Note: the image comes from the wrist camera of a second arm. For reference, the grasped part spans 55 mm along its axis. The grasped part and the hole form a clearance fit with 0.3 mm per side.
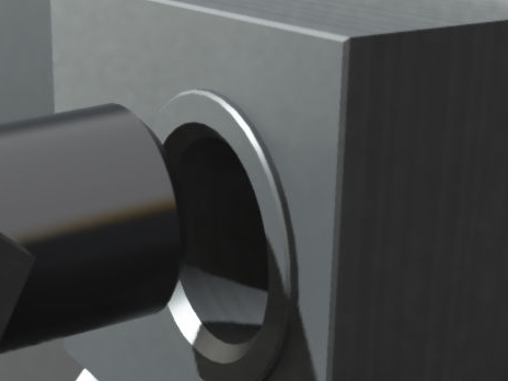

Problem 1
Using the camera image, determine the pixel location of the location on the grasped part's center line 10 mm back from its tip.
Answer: (66, 224)

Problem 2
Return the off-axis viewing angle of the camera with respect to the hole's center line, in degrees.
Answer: 62.6 degrees

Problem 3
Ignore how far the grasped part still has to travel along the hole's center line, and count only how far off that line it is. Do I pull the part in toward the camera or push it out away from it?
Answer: Push it out away from the camera, 2.4 mm.

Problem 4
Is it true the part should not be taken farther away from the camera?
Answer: No

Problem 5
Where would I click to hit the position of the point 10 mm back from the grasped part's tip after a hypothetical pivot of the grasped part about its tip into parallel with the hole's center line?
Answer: (64, 219)

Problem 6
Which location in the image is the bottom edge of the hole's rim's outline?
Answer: (220, 347)

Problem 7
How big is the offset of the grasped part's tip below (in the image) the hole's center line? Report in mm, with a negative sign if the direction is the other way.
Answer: -5.7

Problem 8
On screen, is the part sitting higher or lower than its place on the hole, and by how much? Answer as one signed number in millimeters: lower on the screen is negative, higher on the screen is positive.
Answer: +5.7 mm

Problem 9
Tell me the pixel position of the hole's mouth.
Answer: (203, 244)

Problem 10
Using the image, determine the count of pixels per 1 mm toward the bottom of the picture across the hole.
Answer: 8.0

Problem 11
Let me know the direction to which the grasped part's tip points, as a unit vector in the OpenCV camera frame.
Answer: [0.91, -0.23, 0.34]

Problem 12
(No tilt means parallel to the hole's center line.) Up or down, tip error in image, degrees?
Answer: Up 3.2°

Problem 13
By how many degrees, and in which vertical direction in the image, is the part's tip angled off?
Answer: 3.2° up

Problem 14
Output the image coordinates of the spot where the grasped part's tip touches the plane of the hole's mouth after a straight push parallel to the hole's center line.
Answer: (205, 197)

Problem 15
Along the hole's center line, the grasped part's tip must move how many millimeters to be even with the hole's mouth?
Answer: 8.8 mm

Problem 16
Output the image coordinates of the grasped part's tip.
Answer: (141, 207)

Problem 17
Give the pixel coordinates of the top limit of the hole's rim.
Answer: (187, 139)

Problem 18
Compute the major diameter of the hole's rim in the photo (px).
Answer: 210 px

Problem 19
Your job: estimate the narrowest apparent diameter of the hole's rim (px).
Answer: 98 px

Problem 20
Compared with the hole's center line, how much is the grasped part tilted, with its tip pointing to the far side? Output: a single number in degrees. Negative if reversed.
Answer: 0.9
